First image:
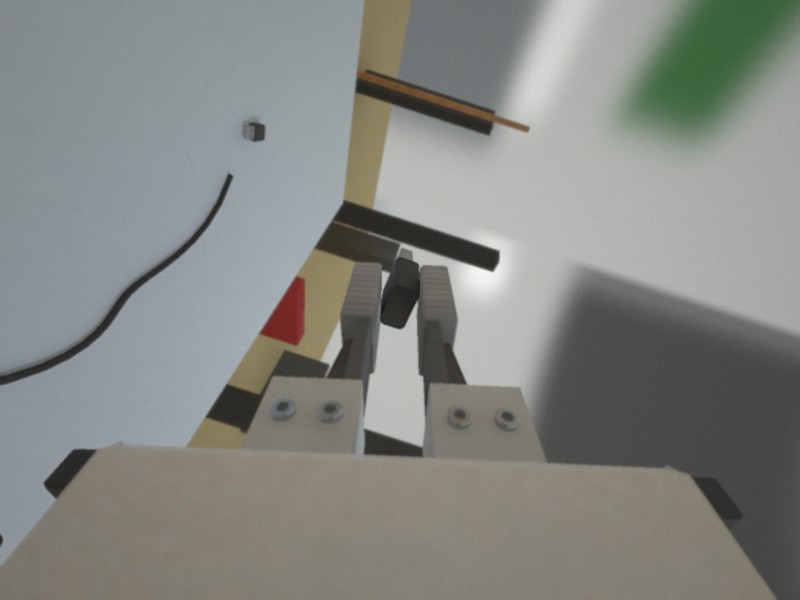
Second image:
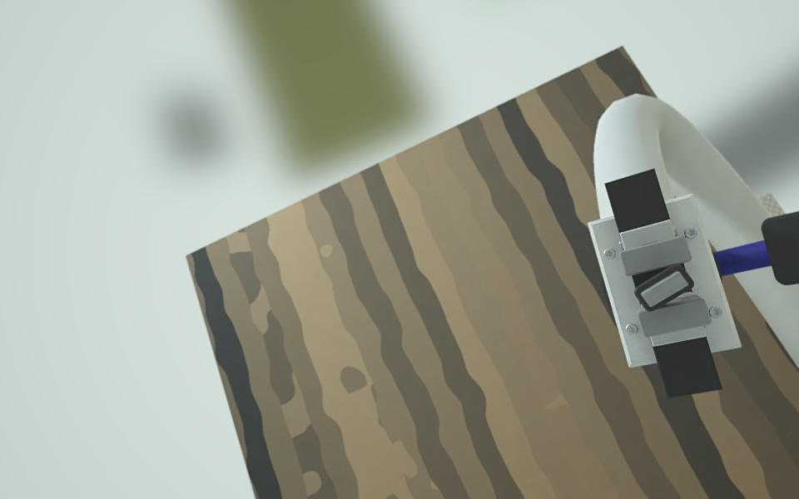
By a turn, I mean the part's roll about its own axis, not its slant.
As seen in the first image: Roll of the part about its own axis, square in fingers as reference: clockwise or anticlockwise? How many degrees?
clockwise, 19°
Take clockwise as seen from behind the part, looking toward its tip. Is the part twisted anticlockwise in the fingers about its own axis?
no
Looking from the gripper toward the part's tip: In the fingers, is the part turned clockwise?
yes
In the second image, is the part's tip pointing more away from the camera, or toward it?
toward
